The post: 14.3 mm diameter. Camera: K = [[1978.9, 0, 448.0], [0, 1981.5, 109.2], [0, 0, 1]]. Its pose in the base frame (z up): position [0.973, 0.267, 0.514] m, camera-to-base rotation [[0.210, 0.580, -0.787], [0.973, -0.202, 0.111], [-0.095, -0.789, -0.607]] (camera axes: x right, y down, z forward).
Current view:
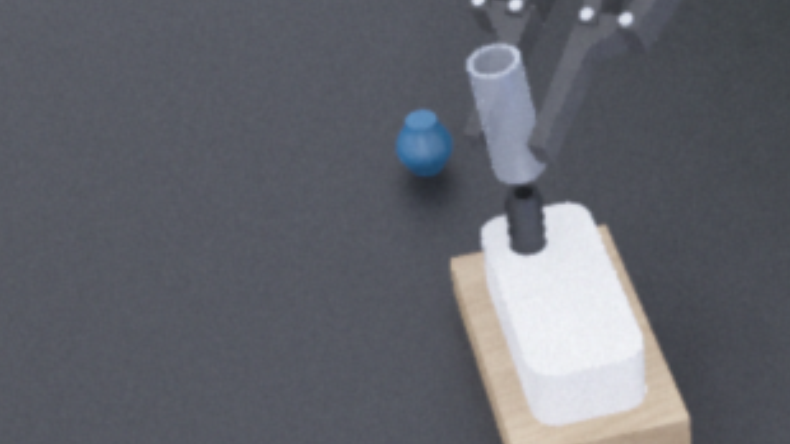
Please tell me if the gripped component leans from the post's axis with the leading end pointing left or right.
right
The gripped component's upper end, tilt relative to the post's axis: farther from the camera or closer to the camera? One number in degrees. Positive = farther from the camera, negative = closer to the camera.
0
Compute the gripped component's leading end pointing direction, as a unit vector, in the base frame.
[0.02, 0.12, -0.99]
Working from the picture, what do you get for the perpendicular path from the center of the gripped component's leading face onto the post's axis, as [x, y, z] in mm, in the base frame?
[-0.1, 0.1, 0.0]
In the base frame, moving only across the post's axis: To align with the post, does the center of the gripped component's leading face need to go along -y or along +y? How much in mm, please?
0.1 mm +y
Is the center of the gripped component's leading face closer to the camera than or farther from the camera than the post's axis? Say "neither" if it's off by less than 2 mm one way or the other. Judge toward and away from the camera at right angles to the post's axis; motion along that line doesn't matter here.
neither
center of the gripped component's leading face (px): (520, 167)
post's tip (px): (523, 192)
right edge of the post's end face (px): (538, 191)
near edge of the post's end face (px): (524, 202)
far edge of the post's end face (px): (522, 182)
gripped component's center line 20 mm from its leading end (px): (509, 123)
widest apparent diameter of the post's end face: 31 px
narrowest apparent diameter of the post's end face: 20 px
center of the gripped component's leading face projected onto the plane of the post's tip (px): (522, 193)
